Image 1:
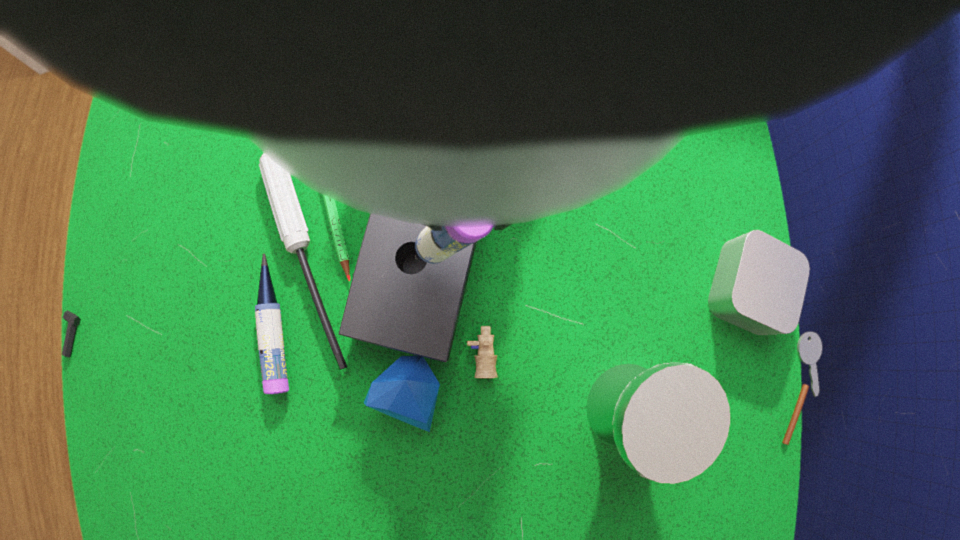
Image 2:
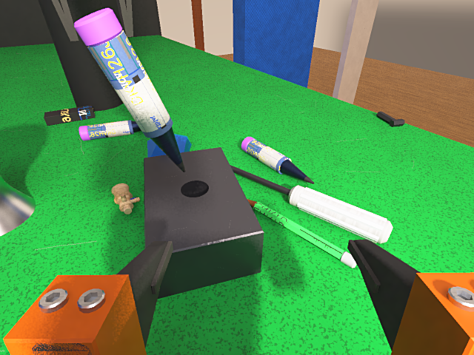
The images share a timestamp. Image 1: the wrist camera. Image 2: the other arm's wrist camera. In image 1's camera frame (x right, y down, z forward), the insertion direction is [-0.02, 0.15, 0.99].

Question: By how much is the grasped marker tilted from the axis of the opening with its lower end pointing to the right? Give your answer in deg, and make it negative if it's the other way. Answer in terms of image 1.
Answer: -19
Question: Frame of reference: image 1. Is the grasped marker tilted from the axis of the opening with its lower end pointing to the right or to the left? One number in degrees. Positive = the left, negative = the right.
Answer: 19
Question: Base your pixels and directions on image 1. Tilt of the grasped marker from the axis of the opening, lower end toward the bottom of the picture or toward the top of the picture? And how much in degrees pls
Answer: 0 degrees
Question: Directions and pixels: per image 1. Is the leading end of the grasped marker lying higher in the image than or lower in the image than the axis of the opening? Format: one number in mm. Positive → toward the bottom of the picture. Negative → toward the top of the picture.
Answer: 2.5
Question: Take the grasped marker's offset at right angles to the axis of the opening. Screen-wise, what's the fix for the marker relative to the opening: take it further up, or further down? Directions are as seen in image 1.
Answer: Take it further up on the screen.
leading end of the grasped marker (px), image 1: (416, 258)
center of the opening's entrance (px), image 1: (411, 257)
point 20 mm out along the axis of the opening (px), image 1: (406, 251)
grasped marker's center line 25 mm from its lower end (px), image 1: (428, 249)
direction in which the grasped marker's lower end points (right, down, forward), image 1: [-0.34, 0.14, 0.93]
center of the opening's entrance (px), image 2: (194, 188)
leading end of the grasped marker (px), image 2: (184, 171)
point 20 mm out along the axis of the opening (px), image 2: (191, 163)
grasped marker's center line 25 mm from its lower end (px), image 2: (166, 141)
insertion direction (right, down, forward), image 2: [0.00, 0.82, 0.57]
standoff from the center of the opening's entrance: 13.9 mm
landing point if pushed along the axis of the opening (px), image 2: (186, 188)
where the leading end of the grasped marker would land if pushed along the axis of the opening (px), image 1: (419, 262)
